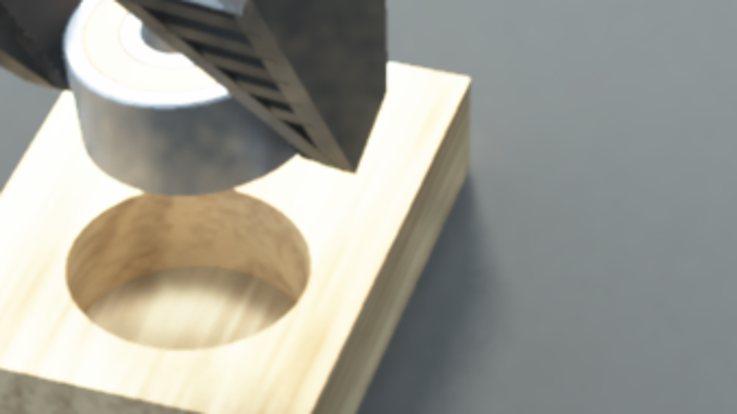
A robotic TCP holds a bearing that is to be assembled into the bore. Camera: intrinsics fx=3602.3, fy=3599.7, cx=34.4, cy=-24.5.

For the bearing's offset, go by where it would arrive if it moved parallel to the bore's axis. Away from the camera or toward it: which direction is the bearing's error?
Away from the camera.
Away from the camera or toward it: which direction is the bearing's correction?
Toward the camera.
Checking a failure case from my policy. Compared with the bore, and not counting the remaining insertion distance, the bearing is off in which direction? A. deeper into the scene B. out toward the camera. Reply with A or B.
A
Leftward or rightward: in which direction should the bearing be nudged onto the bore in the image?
Leftward
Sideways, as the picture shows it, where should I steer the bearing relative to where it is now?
Further left
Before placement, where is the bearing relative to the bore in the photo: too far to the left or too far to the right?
It's too far to the right.
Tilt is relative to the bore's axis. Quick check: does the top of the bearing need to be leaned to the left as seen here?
No.
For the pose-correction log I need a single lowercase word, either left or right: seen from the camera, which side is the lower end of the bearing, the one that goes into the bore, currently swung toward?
right
